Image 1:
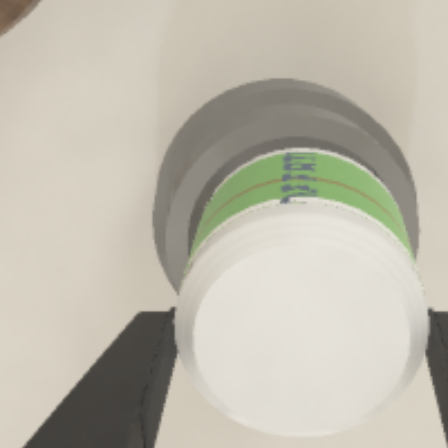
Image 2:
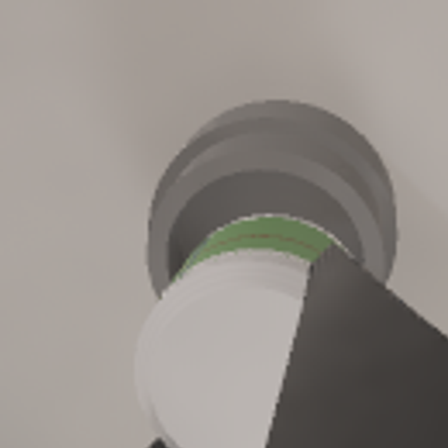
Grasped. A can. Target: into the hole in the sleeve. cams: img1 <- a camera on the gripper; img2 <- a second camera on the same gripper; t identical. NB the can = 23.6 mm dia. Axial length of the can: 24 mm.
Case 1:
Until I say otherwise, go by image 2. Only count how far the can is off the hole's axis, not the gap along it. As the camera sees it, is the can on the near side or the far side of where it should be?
the far side
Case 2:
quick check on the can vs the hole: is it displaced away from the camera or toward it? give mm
away from the camera, 1.0 mm
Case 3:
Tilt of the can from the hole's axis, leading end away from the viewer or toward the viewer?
Away
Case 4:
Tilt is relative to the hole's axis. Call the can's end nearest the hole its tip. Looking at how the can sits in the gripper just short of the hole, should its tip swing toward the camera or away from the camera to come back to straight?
Its tip should swing 8.4° toward the camera.
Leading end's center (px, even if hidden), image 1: x=301, y=241
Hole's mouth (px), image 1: x=294, y=241
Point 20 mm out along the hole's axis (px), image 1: x=317, y=303
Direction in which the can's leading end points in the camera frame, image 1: [0.00, -0.50, 0.87]
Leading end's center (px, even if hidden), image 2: x=274, y=301
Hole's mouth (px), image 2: x=265, y=263
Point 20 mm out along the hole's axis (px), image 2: x=242, y=340
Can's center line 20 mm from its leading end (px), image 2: x=254, y=367
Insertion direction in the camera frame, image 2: [0.01, -0.34, 0.94]
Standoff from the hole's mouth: 7.7 mm
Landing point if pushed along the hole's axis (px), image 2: x=280, y=274
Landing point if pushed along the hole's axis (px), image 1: x=294, y=221
